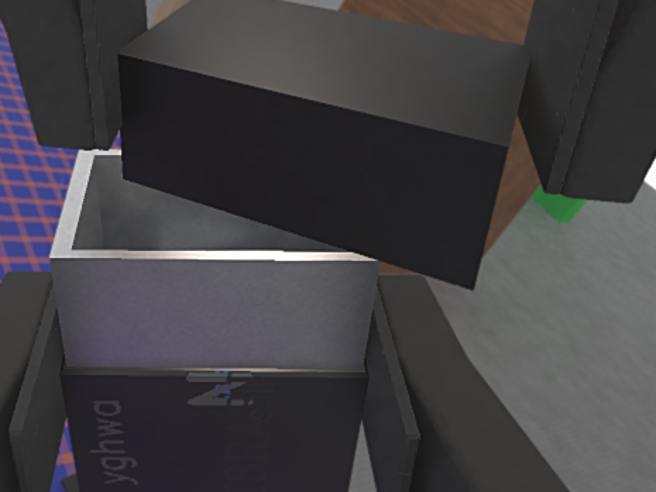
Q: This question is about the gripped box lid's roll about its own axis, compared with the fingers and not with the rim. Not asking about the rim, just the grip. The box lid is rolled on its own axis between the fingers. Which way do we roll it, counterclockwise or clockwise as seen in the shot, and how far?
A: Counterclockwise, 16°

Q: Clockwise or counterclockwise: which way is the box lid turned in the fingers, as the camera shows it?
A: clockwise

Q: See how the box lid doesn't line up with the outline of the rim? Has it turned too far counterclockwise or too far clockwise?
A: clockwise

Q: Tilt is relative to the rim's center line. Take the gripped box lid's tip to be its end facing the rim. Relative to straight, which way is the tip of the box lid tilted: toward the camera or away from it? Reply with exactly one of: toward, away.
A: toward

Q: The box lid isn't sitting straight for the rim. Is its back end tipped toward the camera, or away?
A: Away

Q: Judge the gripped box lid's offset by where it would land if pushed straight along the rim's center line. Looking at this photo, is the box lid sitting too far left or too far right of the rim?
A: It's sitting too far right.

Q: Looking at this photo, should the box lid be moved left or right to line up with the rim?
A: It should be moved left.

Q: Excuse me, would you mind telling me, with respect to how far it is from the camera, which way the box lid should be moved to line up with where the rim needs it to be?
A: Farther from the camera

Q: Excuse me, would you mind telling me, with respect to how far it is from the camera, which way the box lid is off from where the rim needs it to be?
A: Too near the camera
